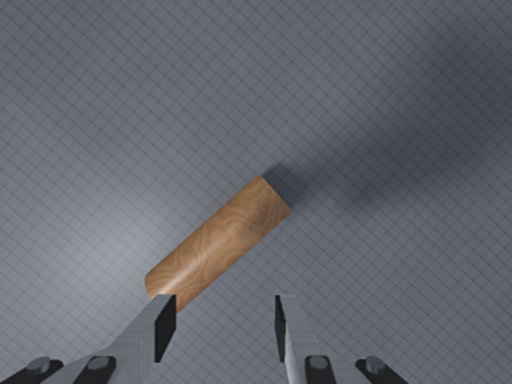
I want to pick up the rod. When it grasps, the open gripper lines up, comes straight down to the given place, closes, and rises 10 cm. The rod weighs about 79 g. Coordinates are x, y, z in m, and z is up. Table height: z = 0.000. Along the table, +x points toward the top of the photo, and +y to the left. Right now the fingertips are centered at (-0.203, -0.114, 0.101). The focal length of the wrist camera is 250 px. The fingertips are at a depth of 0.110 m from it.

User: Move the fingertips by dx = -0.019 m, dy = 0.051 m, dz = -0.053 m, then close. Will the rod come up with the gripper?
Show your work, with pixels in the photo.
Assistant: Open fingertips: (121, 296) and (188, 297)
Their height above the table: 0.048 m
Way in: clear.
Between the pads: nothing. They close 0.009 m short of it.
Answer: No

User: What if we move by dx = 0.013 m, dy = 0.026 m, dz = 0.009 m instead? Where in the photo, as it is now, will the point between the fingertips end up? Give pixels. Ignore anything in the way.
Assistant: (158, 292)

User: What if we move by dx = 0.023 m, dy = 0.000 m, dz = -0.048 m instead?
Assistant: (233, 234)

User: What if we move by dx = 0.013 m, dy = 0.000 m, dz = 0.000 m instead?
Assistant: (225, 283)

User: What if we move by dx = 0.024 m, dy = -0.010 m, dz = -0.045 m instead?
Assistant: (249, 234)

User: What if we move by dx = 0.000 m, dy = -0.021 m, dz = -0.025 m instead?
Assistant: (269, 285)

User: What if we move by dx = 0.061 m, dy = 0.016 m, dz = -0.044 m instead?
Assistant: (205, 173)

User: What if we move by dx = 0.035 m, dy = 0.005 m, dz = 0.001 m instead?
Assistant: (212, 233)

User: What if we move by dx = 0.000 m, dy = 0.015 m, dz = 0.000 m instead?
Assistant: (190, 311)
